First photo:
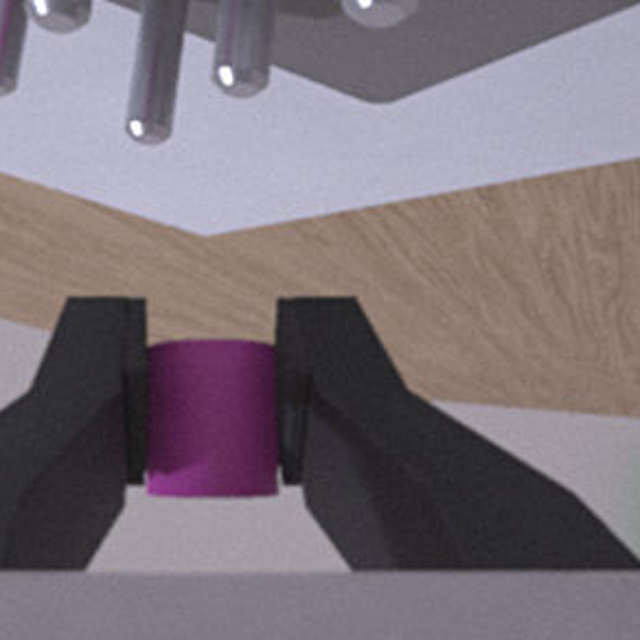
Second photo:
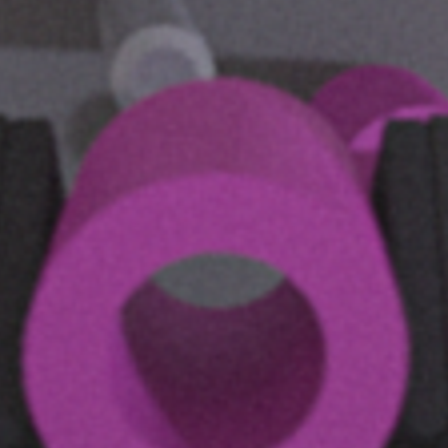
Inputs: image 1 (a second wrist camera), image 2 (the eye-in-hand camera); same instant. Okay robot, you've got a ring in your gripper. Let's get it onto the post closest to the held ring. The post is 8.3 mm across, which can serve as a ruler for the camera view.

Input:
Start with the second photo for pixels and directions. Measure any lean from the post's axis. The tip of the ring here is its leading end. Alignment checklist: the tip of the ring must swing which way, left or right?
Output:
left
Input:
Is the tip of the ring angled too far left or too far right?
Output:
Too far right
